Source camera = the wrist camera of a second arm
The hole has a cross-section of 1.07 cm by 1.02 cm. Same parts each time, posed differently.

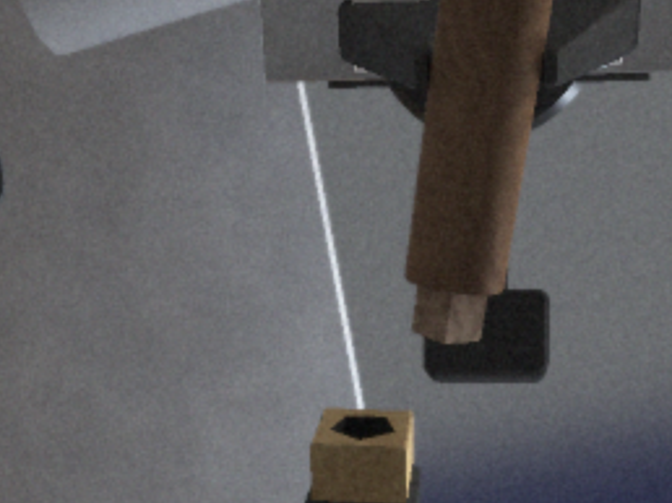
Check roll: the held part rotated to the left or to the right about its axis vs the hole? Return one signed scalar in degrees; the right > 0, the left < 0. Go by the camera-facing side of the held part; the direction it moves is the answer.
0
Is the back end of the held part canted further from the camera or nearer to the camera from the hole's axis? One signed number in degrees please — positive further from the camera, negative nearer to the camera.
0
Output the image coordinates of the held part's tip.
[445, 333]

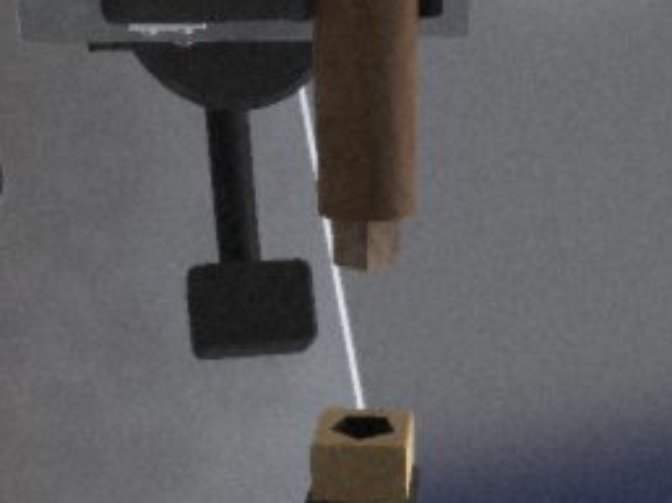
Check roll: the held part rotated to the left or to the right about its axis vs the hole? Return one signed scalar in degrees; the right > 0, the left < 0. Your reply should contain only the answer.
8
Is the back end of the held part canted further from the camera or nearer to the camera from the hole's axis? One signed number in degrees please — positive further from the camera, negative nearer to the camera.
-3
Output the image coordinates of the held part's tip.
[365, 261]

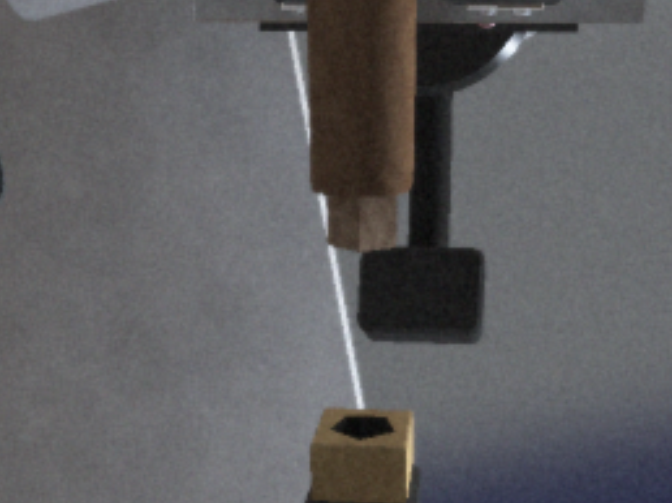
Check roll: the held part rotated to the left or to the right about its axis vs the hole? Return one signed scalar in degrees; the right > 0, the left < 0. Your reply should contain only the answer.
0
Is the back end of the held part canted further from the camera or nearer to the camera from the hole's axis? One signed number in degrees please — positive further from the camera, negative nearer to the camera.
0
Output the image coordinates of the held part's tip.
[363, 244]
